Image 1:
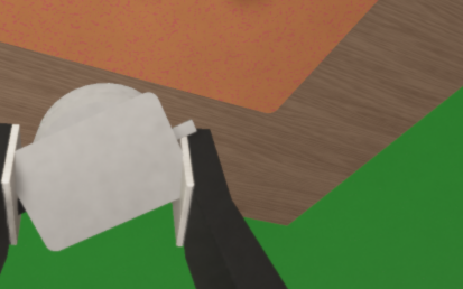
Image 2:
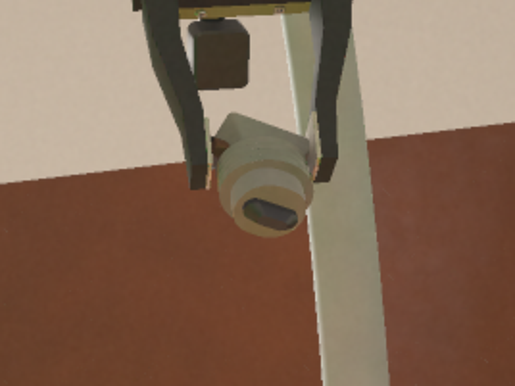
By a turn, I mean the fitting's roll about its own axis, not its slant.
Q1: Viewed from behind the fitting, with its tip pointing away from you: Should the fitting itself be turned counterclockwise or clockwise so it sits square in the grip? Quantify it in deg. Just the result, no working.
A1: 27 degrees clockwise
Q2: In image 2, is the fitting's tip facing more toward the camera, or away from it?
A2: Toward
